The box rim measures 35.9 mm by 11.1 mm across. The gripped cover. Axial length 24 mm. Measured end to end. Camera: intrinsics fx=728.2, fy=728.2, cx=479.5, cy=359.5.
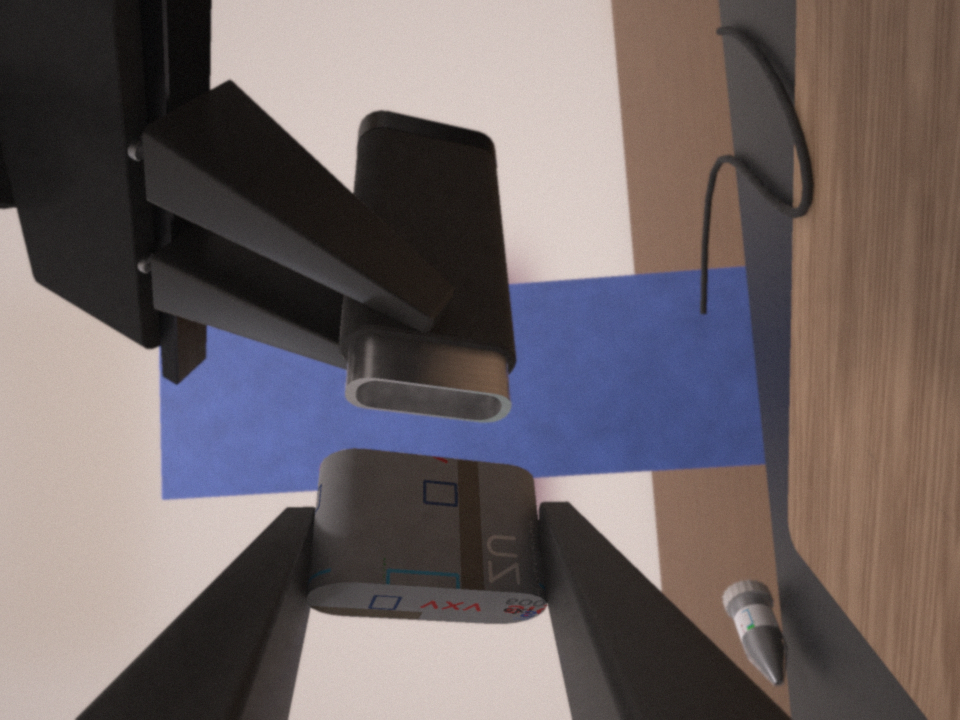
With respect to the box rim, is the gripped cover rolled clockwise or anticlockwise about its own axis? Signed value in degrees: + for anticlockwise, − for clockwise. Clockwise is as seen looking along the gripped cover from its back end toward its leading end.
0
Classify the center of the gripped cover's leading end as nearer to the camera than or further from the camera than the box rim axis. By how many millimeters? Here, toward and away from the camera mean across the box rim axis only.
Nearer, 9 mm
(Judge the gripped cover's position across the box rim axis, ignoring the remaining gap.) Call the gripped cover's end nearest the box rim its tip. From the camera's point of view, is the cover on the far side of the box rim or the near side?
The near side
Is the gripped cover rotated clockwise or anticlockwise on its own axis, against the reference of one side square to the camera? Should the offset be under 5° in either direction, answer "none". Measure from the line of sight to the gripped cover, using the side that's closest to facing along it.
Clockwise
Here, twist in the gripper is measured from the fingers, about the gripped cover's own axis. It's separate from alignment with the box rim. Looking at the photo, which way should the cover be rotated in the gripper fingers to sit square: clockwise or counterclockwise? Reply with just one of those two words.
counterclockwise
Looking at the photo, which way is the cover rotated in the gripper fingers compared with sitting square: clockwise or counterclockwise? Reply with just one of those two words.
clockwise
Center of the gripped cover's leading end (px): (429, 476)
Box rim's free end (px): (429, 401)
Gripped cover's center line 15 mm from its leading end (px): (429, 553)
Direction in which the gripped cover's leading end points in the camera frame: [-0.05, -0.78, 0.62]
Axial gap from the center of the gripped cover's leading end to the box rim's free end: 23 mm
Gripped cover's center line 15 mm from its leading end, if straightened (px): (430, 553)
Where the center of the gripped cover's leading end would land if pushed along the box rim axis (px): (428, 375)
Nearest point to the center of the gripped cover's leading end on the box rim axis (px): (430, 499)
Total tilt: 0°
